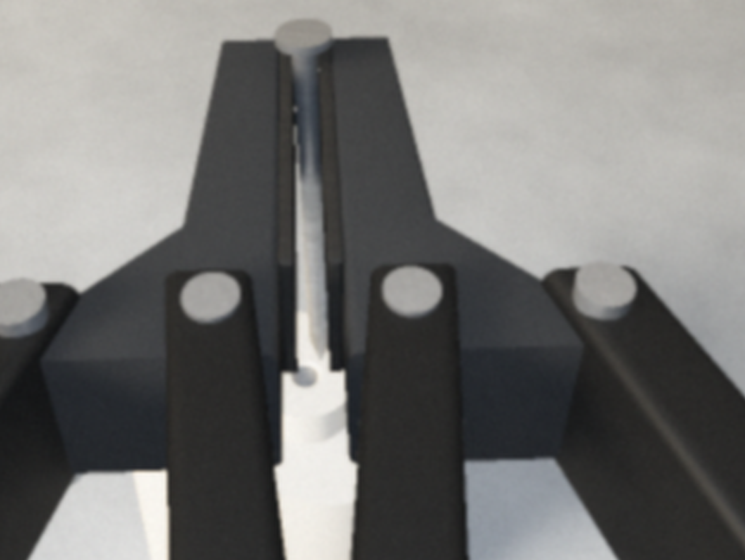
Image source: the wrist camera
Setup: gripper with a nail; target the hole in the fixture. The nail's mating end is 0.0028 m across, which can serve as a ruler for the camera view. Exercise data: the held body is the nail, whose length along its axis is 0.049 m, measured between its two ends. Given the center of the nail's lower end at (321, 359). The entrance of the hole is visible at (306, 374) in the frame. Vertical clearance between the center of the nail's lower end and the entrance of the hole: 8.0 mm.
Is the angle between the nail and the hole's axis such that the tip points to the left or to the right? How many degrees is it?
1° right
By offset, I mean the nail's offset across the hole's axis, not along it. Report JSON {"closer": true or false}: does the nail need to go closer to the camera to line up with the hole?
{"closer": false}
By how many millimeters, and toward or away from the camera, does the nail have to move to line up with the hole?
4 mm away from the camera.
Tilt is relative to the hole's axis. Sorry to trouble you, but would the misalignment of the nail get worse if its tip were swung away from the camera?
No
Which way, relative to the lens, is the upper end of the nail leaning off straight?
Away from the lens
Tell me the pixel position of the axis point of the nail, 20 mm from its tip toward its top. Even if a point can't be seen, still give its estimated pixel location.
(314, 244)
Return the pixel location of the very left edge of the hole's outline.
(292, 374)
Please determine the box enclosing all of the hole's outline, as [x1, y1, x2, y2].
[292, 363, 319, 385]
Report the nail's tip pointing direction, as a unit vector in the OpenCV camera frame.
[0.04, 0.85, 0.52]
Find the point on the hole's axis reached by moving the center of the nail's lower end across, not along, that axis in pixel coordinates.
(304, 337)
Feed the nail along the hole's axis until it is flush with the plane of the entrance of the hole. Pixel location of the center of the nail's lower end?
(321, 397)
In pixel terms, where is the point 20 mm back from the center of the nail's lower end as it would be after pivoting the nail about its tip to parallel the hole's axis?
(319, 252)
